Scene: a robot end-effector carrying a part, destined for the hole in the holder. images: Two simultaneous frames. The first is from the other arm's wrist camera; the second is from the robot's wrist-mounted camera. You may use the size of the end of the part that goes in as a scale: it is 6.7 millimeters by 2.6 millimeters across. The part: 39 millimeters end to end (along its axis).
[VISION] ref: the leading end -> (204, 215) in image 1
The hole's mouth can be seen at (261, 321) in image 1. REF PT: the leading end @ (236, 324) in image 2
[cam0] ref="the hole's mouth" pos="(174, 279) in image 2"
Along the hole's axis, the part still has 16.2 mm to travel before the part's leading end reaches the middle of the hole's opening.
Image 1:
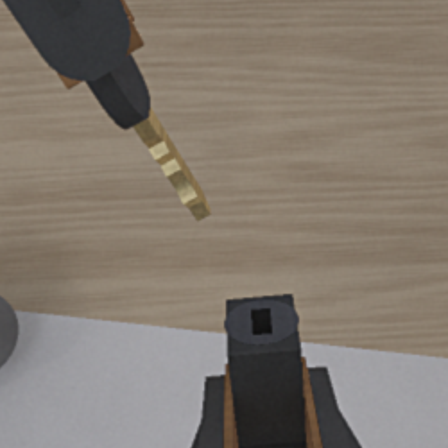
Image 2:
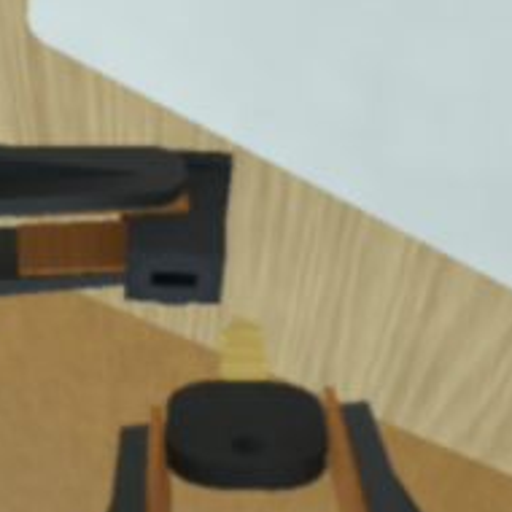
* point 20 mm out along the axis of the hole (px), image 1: (251, 214)
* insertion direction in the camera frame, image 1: [0.09, 0.82, 0.56]
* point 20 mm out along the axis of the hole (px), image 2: (172, 376)
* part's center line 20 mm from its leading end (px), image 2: (242, 393)
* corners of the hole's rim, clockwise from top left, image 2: (151, 271), (197, 273), (196, 287), (150, 285)
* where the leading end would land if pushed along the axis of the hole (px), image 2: (233, 247)
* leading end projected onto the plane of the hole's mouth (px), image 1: (214, 296)
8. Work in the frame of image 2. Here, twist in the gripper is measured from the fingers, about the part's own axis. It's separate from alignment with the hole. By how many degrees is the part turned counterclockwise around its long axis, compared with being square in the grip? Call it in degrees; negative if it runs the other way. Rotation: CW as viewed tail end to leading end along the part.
-8
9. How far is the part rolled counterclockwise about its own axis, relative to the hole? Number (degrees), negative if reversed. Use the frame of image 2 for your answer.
+3
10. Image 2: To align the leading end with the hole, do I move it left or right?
left
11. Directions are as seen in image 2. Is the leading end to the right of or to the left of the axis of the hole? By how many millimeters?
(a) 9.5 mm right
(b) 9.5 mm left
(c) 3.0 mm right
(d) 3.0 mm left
a
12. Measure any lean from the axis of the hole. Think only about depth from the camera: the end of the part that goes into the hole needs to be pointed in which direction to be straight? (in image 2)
Toward the camera
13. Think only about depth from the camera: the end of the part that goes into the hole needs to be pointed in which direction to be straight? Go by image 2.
Toward the camera
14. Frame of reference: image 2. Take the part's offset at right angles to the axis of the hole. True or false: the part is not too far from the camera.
True
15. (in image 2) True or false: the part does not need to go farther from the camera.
False
